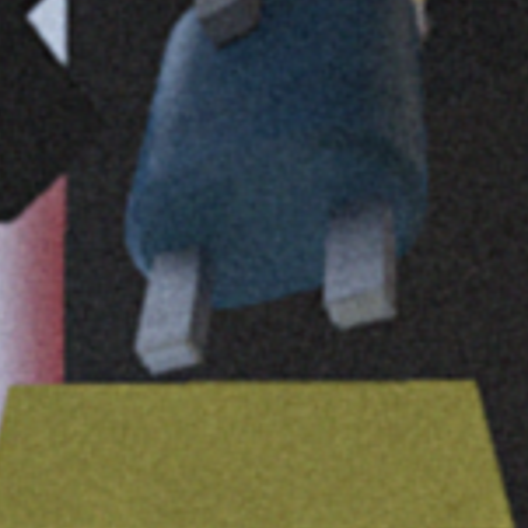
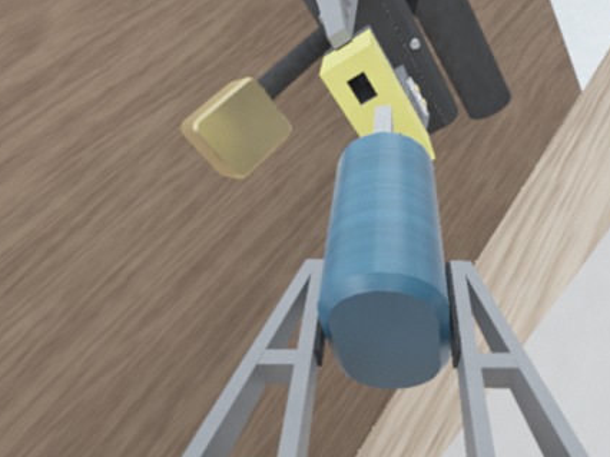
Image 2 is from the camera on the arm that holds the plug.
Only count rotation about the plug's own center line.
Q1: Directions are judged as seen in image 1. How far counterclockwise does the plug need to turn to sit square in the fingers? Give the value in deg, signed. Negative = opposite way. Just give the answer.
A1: 7
